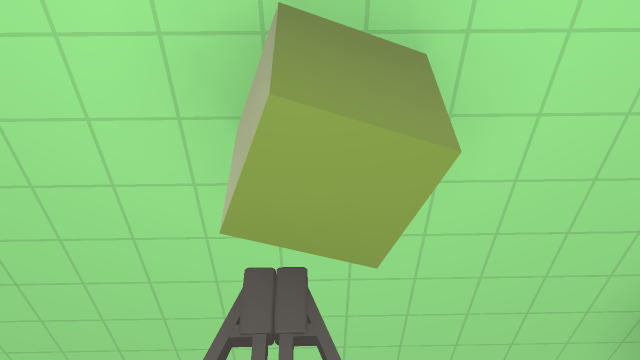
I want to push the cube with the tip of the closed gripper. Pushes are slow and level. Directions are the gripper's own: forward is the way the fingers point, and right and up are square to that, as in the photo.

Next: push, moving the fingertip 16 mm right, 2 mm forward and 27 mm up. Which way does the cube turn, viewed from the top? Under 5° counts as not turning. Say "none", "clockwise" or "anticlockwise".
anticlockwise

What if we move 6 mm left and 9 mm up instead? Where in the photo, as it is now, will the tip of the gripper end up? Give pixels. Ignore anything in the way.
(252, 256)

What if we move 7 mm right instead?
(304, 274)
